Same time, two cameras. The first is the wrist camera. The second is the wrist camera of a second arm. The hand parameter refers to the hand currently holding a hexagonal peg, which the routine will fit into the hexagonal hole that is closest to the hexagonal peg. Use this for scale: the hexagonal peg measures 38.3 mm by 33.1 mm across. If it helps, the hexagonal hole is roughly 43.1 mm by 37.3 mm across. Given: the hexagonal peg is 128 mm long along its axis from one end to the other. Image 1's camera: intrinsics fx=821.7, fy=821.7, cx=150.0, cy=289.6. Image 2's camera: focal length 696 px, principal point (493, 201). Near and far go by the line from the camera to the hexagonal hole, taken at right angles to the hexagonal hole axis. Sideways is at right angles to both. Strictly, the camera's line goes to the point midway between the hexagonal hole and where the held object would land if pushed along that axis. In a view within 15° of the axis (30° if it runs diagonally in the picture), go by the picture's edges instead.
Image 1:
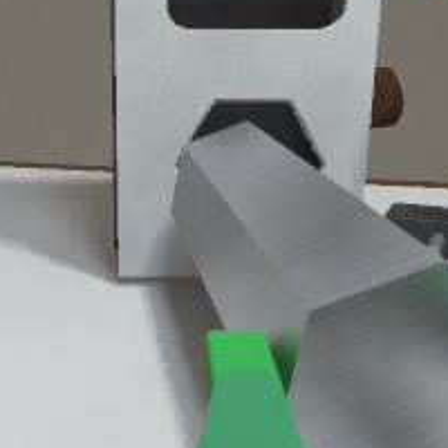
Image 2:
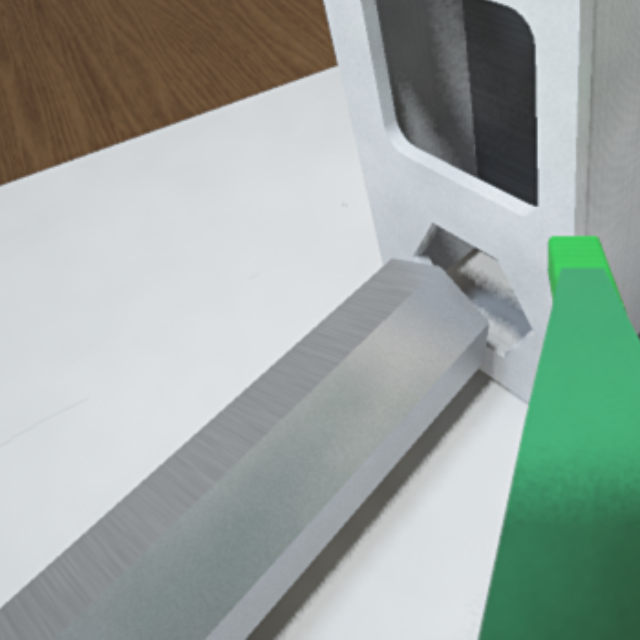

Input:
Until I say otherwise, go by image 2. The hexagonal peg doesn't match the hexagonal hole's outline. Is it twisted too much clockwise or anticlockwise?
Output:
anticlockwise
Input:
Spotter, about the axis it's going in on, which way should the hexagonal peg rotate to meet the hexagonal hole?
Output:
Clockwise
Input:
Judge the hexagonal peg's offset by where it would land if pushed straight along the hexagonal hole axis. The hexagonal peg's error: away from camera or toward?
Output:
Away from the camera.
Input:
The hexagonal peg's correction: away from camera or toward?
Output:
Toward the camera.
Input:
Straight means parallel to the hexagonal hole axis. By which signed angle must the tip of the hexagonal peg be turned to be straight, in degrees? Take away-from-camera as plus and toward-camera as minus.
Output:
-3°
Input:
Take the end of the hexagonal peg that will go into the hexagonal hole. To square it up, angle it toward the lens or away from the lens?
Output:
Toward the lens
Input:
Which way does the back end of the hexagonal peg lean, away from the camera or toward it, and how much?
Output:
Toward the camera, 3 degrees.
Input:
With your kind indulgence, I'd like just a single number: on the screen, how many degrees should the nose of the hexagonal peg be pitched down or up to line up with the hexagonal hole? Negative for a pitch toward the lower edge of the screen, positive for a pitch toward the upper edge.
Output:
-5°
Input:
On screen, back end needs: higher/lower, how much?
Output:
Higher, 5°
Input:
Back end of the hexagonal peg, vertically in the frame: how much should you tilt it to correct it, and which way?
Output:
5°, up
